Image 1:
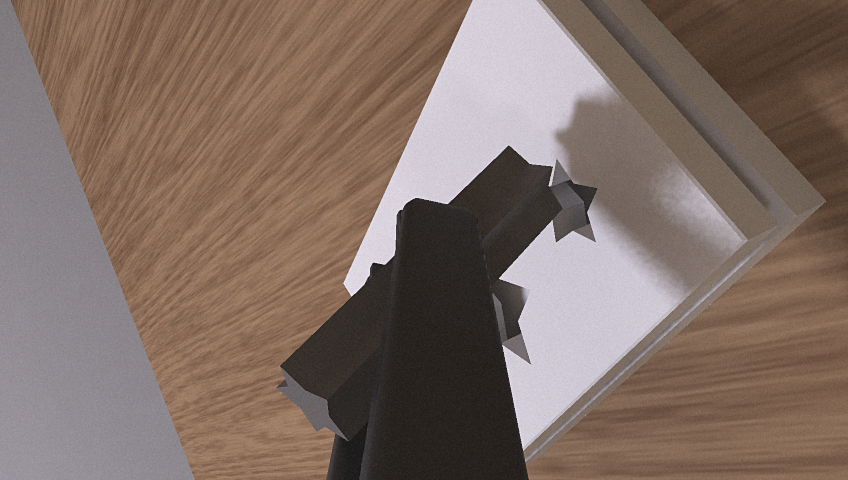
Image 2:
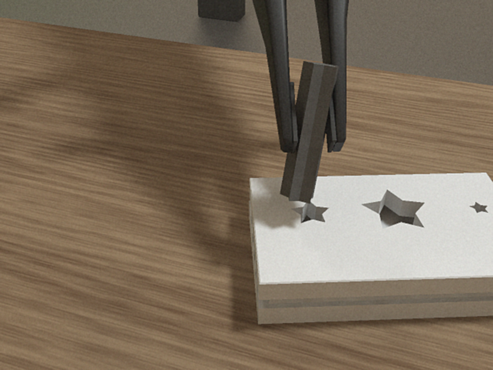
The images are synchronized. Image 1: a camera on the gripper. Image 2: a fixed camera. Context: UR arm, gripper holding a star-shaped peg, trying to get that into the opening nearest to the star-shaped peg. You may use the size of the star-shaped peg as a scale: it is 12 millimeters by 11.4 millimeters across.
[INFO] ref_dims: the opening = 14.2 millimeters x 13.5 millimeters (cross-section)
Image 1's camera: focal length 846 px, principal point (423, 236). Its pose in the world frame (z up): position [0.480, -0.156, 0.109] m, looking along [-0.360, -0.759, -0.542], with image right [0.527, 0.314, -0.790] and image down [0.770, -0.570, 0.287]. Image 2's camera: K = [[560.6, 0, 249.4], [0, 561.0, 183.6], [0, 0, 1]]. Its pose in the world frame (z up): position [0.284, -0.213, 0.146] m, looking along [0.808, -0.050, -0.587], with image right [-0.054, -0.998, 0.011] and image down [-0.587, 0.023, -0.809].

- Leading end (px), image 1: (528, 181)
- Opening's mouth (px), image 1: (567, 205)
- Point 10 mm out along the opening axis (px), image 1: (519, 223)
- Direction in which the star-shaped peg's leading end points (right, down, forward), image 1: [0.62, -0.60, 0.50]
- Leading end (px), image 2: (297, 197)
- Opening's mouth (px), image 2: (310, 212)
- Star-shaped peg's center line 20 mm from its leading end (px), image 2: (307, 142)
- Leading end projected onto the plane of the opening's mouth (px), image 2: (295, 218)
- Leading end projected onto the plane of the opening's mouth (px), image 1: (572, 166)
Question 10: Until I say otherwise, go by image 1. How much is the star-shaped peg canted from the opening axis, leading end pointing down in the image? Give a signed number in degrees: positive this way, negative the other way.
-21
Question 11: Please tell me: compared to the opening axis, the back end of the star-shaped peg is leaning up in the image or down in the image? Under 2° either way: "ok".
Down
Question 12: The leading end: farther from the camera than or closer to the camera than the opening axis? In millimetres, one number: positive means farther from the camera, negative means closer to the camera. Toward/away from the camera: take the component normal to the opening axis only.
-4.0
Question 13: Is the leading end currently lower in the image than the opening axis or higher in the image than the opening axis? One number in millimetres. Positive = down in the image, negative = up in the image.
-5.3
